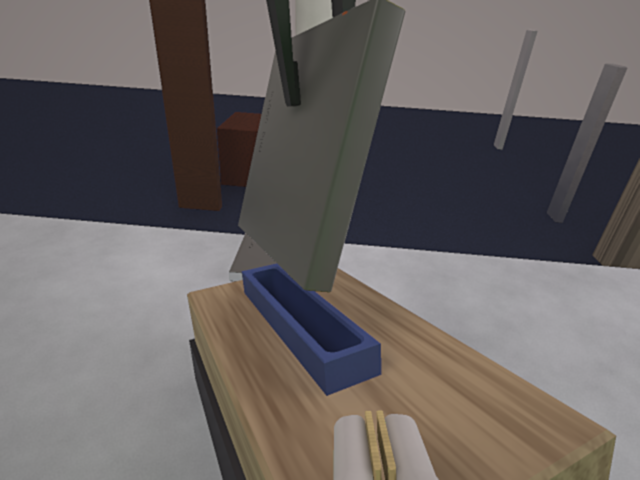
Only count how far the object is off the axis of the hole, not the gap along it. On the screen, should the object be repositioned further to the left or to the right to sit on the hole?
It should be repositioned further to the right.
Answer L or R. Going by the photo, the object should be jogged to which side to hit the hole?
R
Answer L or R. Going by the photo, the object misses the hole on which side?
L
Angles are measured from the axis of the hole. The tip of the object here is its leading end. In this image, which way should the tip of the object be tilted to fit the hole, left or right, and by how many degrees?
Right, 19 degrees
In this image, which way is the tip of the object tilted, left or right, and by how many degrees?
Left, 19 degrees
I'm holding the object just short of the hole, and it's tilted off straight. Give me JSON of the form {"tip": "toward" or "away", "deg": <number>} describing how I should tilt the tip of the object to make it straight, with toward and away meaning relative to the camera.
{"tip": "away", "deg": 4}
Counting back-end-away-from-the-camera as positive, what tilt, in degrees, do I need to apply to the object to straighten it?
-4 degrees
